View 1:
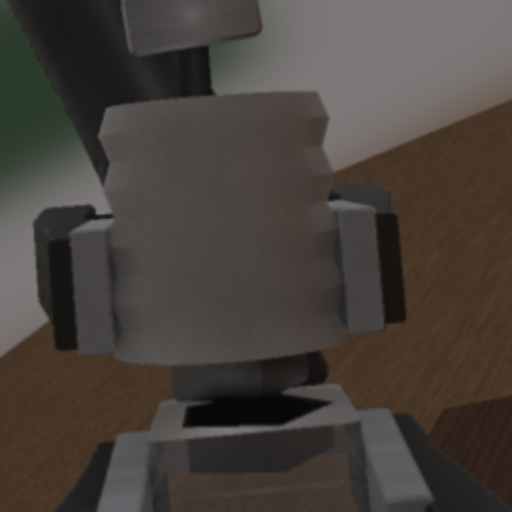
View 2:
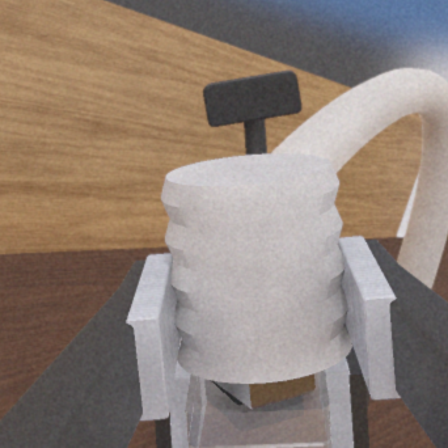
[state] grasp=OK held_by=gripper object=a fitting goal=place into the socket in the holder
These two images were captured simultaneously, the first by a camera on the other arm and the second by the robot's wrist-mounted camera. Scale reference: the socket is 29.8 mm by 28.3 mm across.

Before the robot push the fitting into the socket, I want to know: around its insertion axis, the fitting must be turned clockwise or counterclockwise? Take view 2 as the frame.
Clockwise
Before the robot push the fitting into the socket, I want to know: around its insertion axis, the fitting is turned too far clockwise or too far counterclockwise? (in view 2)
Too far counterclockwise
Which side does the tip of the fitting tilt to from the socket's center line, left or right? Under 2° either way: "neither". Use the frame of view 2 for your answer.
neither
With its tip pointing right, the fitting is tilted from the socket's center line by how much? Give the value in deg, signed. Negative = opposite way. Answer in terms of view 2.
1.1
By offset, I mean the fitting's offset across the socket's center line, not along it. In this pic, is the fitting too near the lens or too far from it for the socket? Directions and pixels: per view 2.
Too near
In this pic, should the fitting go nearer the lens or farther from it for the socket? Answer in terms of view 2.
Farther
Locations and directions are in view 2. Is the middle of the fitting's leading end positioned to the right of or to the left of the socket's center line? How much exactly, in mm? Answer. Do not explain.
3 mm right
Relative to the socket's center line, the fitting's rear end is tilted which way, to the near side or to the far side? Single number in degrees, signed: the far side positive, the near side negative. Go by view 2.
2.5
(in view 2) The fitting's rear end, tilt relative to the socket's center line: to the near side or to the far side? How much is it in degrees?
2.5° to the far side
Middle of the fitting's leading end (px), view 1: (234, 387)
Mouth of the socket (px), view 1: (251, 410)
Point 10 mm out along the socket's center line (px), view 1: (246, 358)
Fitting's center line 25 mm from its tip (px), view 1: (225, 265)
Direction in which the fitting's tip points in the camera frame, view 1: [0.08, 1.00, -0.05]
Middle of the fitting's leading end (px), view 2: (267, 377)
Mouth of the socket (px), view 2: (257, 369)
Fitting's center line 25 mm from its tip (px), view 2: (259, 291)
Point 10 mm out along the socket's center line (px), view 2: (254, 337)
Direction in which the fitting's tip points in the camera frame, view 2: [0.09, 0.99, 0.09]
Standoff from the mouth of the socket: 3 mm
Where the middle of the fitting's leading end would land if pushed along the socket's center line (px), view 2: (267, 387)
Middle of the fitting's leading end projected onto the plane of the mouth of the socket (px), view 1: (236, 402)
